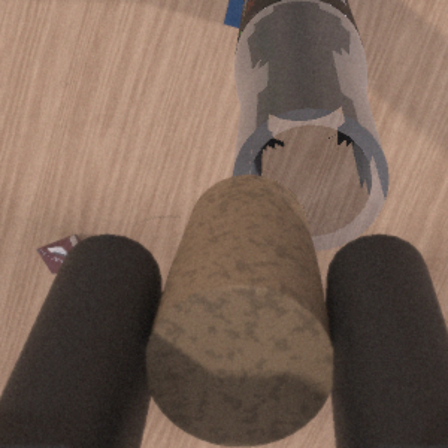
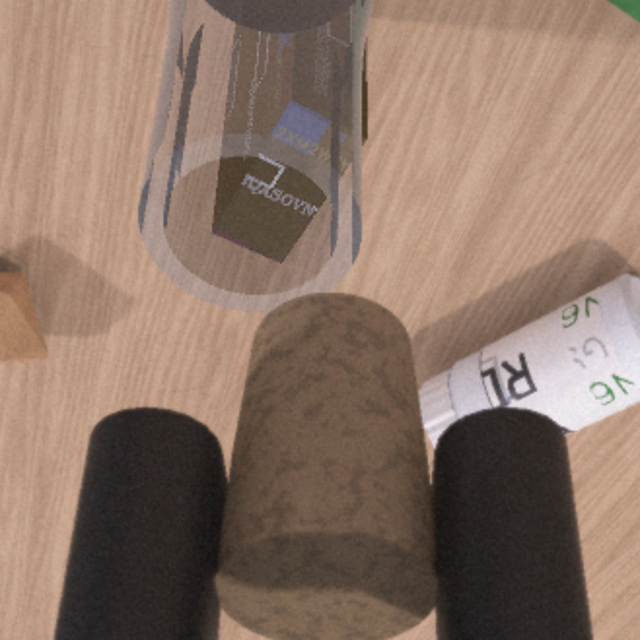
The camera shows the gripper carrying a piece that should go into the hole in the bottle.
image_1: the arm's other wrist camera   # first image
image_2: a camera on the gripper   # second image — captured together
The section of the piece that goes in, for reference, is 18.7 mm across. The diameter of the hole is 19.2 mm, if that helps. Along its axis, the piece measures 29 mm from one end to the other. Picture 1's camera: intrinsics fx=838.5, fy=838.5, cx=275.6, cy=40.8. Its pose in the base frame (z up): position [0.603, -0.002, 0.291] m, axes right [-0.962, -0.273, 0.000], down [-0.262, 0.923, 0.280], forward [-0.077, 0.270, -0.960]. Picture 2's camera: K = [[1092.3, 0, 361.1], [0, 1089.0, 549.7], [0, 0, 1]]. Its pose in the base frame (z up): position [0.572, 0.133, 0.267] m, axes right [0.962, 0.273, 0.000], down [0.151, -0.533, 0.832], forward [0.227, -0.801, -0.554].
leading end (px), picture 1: x=248, y=229
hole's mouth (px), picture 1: x=310, y=181
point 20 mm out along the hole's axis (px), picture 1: x=316, y=247
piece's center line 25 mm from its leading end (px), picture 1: x=241, y=343
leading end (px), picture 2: x=332, y=351
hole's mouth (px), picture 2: x=251, y=230
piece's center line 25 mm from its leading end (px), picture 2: x=328, y=554
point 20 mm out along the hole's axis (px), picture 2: x=239, y=363
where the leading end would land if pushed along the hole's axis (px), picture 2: x=334, y=238
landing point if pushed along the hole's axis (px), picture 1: x=252, y=174

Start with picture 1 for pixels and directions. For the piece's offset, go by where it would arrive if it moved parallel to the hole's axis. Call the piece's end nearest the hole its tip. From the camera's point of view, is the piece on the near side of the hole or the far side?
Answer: The near side.

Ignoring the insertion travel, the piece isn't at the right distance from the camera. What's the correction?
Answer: Move it farther from the camera.

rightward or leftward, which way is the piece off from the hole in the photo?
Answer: leftward

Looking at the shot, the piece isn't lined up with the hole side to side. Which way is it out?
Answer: Left
